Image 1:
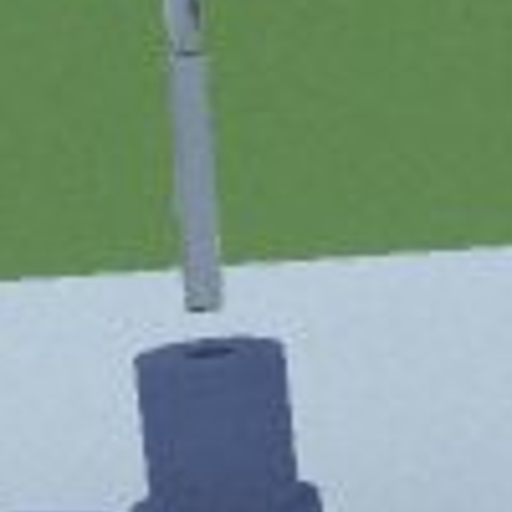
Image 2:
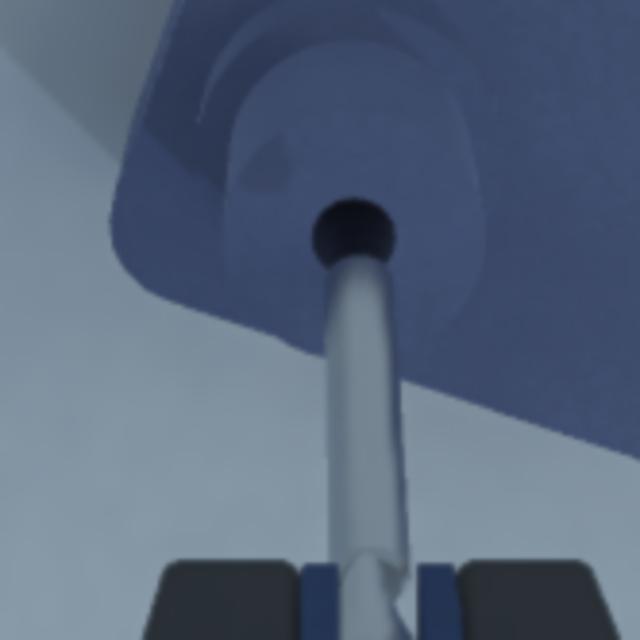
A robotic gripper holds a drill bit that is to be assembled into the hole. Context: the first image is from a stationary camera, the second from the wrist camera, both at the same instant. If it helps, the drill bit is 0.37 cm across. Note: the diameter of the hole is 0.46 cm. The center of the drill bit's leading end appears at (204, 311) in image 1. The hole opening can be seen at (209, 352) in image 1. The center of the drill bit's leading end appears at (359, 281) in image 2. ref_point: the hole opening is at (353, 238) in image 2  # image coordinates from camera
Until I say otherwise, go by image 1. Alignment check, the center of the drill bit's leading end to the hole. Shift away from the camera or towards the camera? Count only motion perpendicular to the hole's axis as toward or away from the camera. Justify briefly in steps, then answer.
Image 1: leading end at (204, 311), hole at (209, 352)
Image 2: leading end at (359, 281), hole at (353, 238)
Let g be the gap along the axis, d the offset away from image 1's camera, and s the offset to the right in image 1
s ≈ 0.0 mm
In image 1 it looks 4.0 mm out along the axis: 0.98 g + 0.2 d = 4.0
In image 2 it looks 2.3 mm out along the axis: 0.32 g + 0.94 d + 0.12 s = 2.3
Solving: g = 3.8 mm, d = 1.1 mm
Answer: Towards
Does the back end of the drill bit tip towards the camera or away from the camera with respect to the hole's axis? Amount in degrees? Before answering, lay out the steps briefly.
If it were straight, the drill bit would be seen about 79° from end-on
It's seen about 92° from end-on
Its back end leans 92 - 79 = 13° away from the camera, so its leading end points towards the camera
Answer: Away, 13 degrees
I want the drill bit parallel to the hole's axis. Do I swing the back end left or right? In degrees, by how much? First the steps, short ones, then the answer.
Leading end at (204, 311)
20 mm back along its center line: (189, 104)
If it were straight, that would be at (182, 105)
The difference has a component of 7.6 px right
At about 10.7 px/mm, that's 7.6 / 10.7 = 0.7 mm
Its back end leans asin(0.7 / 20) = 2° that way, so its leading end points left
Answer: Left, 2 degrees
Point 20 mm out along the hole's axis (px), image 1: (187, 147)
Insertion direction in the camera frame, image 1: [0.06, 0.97, 0.22]
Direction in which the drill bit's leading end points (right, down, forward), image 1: [0.07, 1.00, 0.00]
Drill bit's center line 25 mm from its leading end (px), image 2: (370, 587)
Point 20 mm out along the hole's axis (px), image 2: (360, 377)
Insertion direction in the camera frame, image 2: [0.00, -0.32, 0.95]
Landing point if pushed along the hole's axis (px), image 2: (357, 257)
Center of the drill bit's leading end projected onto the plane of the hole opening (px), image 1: (208, 350)
